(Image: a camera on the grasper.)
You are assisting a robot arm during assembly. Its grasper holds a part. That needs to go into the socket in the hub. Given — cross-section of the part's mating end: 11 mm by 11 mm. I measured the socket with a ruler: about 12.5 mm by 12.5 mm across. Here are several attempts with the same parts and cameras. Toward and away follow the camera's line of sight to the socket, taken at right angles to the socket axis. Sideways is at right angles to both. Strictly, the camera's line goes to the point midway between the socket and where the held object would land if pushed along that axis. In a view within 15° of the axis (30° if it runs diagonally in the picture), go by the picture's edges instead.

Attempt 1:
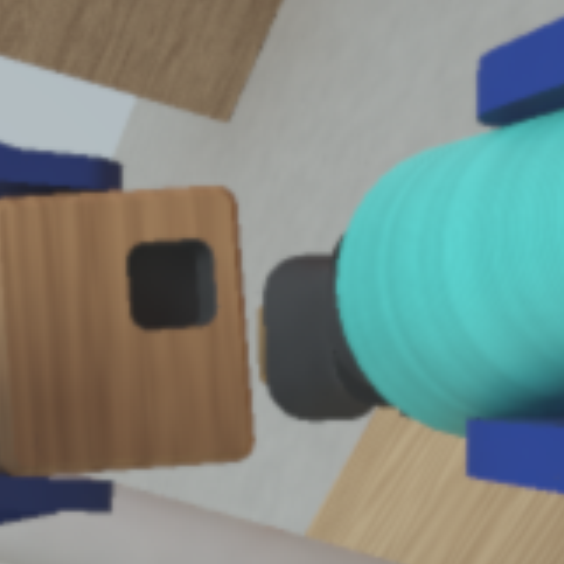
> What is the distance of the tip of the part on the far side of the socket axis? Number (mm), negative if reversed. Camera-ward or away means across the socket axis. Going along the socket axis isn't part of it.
3
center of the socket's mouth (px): [172, 284]

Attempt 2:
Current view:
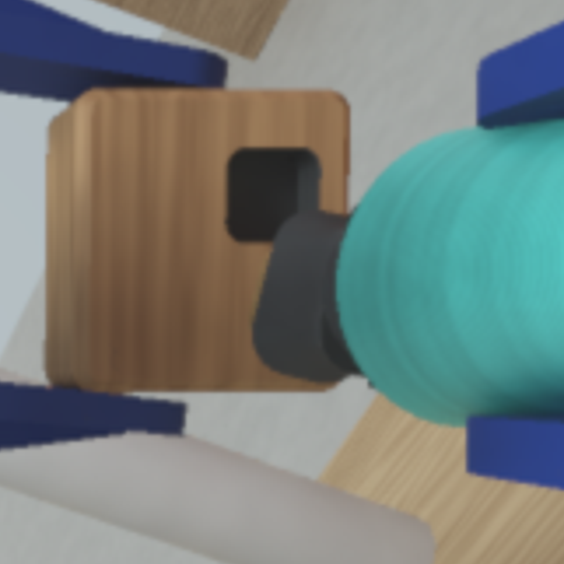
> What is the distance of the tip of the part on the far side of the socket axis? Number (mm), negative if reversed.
-6
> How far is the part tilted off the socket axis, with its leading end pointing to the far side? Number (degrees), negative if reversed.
0
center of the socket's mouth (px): [273, 195]

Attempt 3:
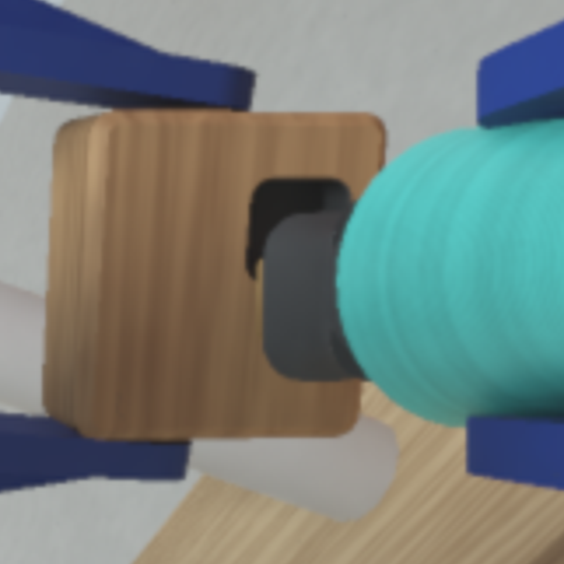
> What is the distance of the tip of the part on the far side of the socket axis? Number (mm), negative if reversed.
1
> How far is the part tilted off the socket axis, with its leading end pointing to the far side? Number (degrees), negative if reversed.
3
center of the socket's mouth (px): [298, 231]

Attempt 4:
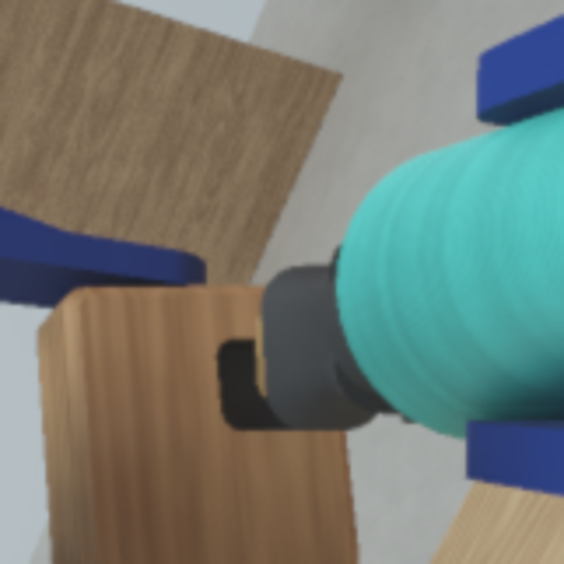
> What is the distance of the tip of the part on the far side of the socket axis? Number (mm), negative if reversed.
-2
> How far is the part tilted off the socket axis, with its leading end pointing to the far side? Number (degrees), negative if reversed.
2
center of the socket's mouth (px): [265, 383]

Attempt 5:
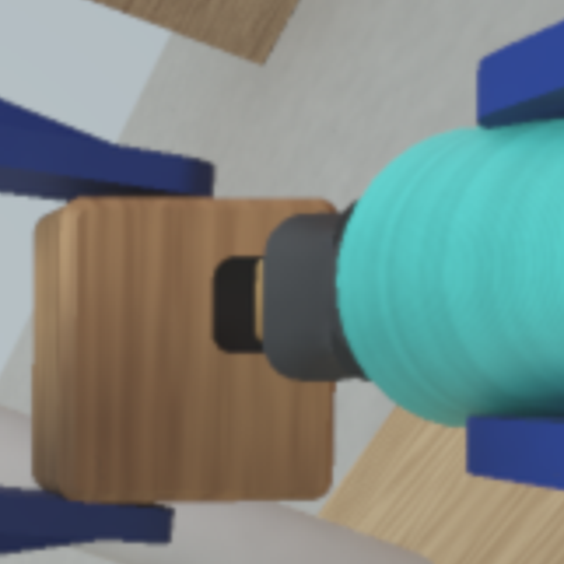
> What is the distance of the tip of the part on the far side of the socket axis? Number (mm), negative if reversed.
0
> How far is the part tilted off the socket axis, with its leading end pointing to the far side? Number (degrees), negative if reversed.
0
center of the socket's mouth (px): [260, 305]

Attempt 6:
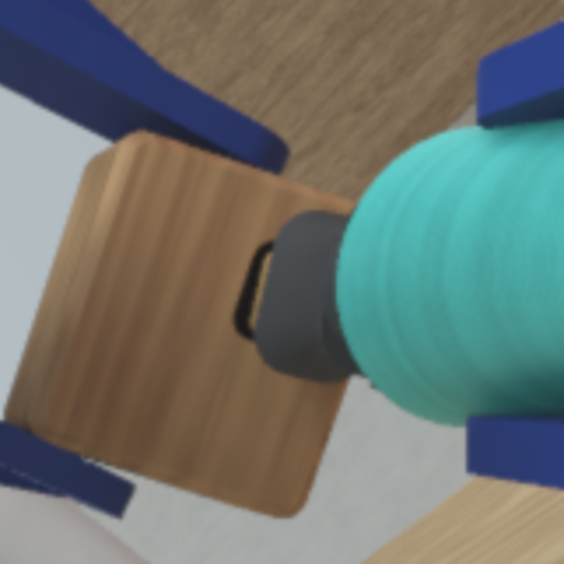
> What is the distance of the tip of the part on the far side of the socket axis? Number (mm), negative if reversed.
0
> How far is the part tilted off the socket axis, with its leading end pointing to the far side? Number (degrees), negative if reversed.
0
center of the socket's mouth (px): [291, 299]

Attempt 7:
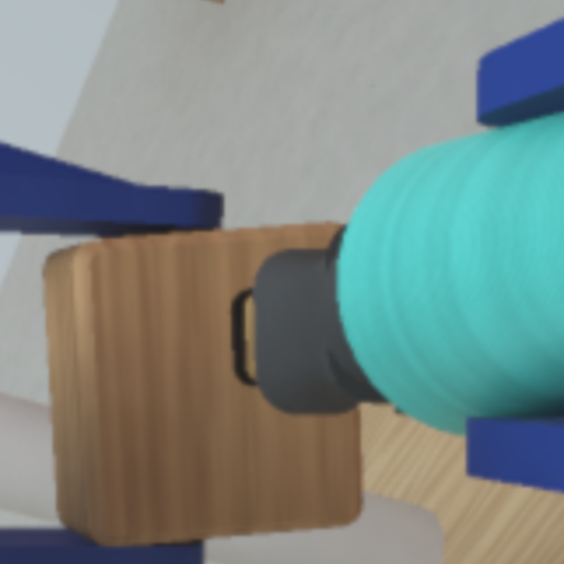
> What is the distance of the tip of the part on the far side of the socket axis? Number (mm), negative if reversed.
-3
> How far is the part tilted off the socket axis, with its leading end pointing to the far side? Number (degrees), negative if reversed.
-1
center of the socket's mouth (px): [280, 335]
